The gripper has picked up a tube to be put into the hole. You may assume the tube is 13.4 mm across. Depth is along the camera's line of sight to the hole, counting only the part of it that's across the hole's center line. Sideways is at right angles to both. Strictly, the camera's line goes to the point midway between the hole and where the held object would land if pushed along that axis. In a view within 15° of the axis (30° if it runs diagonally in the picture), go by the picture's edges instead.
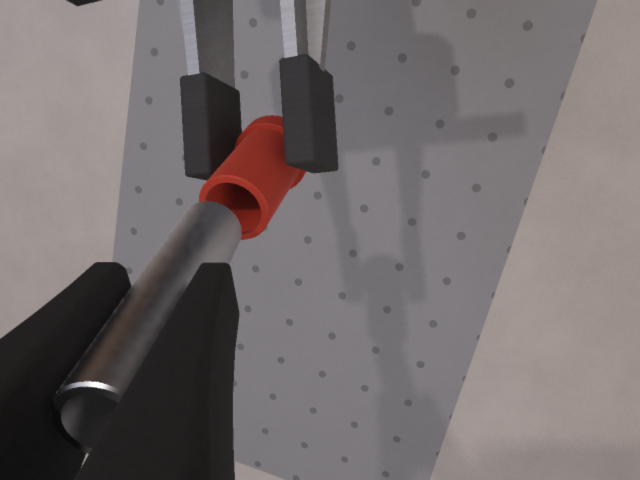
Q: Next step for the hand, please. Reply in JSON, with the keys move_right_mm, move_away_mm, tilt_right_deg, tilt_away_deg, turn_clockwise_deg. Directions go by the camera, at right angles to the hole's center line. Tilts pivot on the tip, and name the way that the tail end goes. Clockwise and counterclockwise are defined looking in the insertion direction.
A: {"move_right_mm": 1.2, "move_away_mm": 1.7, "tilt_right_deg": -4, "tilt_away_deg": 10, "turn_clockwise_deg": 0}
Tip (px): (210, 229)
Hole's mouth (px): (233, 209)
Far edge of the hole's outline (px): (219, 227)
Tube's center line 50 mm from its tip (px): (118, 390)
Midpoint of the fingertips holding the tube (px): (169, 287)
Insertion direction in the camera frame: [0.24, -0.53, 0.81]
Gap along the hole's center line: 12.5 mm
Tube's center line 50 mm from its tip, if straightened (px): (75, 409)
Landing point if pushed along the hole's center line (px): (232, 201)
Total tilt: 11°
